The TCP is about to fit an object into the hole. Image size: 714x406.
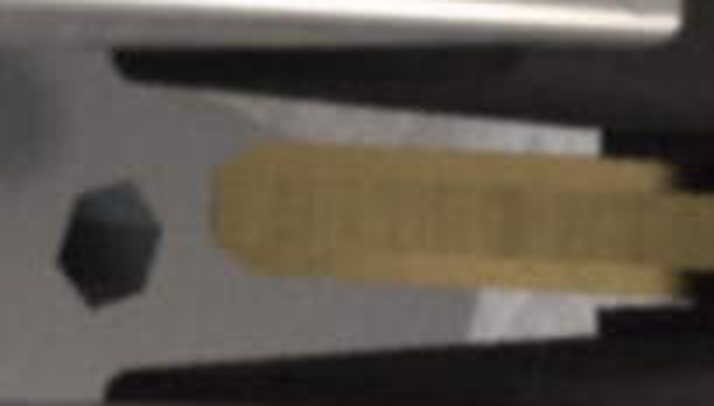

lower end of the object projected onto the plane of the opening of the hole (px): (126, 193)
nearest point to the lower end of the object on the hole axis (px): (231, 258)
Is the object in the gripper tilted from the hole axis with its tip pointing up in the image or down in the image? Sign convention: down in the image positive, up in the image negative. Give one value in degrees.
3
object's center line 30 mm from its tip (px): (665, 229)
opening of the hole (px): (111, 244)
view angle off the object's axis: 51°
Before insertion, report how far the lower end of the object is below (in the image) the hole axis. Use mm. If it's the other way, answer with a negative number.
-3.5
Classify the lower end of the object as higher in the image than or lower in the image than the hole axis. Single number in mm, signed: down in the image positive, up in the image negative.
-3.5
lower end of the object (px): (247, 206)
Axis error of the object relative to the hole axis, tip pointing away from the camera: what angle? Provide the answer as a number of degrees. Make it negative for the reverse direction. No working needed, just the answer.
-1
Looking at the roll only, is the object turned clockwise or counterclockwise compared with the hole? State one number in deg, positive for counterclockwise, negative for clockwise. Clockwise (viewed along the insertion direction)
15
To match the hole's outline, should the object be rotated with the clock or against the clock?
with
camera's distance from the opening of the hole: 15.1 cm
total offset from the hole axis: 3.5 mm
